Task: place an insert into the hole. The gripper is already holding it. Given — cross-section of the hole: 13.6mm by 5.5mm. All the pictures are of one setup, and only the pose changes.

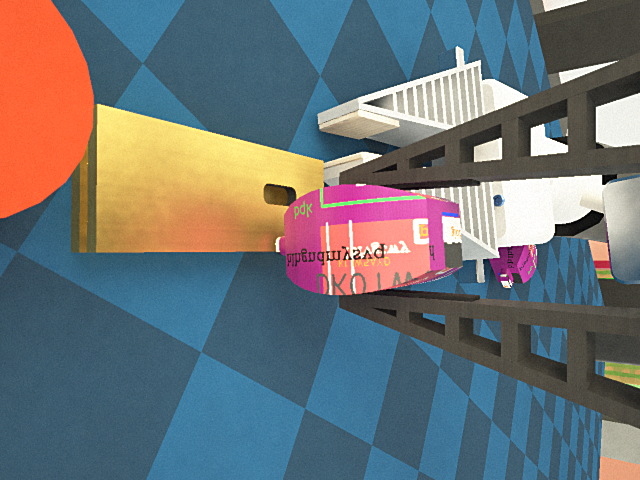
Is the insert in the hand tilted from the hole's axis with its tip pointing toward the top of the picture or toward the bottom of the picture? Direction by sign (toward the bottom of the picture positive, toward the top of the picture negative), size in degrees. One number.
3

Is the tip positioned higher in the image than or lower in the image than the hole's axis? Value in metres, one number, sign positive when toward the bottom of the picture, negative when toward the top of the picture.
0.0140

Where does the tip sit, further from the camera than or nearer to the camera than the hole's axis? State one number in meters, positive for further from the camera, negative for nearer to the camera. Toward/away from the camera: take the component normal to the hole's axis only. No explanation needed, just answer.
0.0020
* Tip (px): [290, 245]
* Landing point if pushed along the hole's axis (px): [287, 245]
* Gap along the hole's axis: 0.0011 m

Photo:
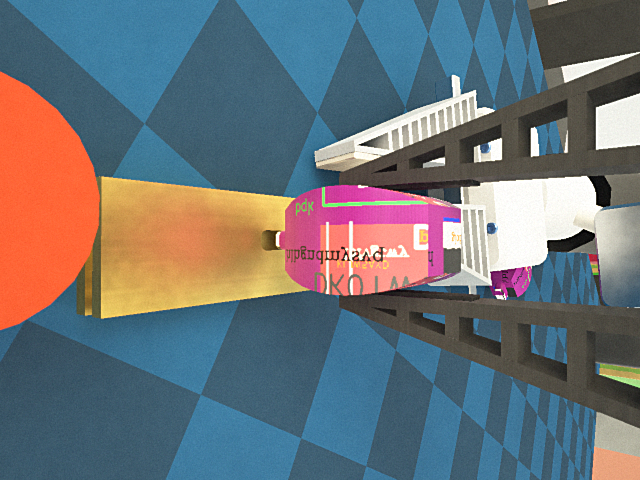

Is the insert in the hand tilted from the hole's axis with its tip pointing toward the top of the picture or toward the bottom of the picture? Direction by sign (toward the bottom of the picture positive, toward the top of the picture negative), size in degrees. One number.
0

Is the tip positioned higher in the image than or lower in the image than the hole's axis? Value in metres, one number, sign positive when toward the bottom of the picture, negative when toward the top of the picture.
-0.0001

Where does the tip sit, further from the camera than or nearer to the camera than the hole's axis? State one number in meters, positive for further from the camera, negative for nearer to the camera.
0.0001
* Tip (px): [290, 240]
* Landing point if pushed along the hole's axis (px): [277, 240]
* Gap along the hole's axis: 0.0047 m

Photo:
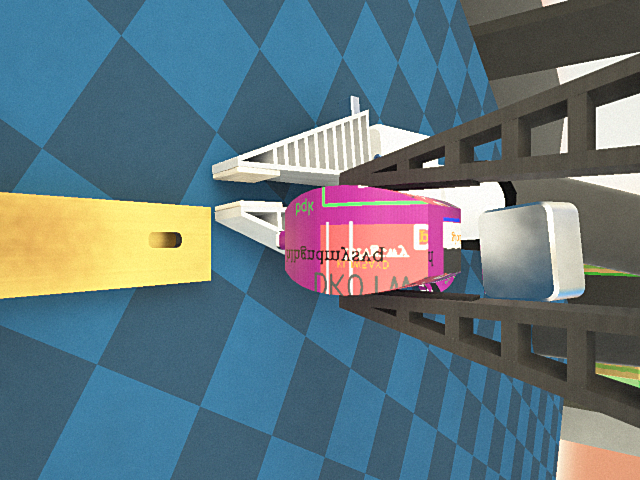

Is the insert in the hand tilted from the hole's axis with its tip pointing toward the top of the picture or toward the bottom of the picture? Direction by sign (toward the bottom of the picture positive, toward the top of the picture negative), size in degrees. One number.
0

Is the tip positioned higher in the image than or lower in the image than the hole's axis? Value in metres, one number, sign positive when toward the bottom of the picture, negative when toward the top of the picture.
0.0000

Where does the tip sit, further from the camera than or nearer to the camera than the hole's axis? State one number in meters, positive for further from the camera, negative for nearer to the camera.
0.0000
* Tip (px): [290, 240]
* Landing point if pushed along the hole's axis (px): [165, 239]
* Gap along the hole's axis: 0.0561 m

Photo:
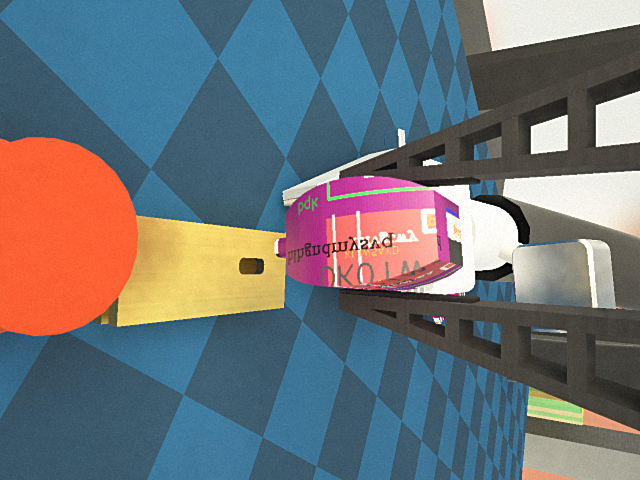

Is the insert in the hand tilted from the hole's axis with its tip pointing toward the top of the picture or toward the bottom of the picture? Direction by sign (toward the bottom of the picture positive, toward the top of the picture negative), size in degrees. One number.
7

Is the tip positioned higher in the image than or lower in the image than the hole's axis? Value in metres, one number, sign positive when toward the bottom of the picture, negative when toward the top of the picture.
-0.0052

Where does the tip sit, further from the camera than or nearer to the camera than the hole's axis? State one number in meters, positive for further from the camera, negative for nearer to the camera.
-0.0204
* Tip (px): [288, 250]
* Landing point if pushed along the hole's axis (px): [210, 248]
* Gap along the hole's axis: 0.0283 m

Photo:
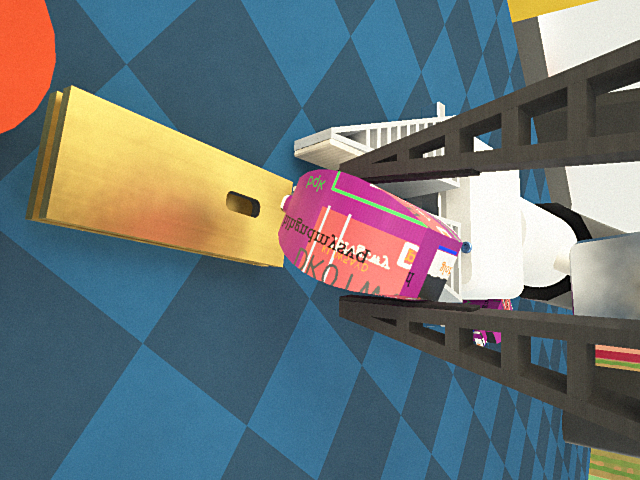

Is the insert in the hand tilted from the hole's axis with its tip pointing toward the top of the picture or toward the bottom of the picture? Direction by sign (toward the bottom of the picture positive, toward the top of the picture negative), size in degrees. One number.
-19

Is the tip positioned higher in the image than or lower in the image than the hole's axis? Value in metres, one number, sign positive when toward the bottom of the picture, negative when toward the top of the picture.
0.0014

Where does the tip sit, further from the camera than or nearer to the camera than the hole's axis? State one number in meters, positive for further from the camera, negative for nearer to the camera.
0.0057
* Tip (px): [297, 206]
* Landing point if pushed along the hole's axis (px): [258, 208]
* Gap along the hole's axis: 0.0148 m
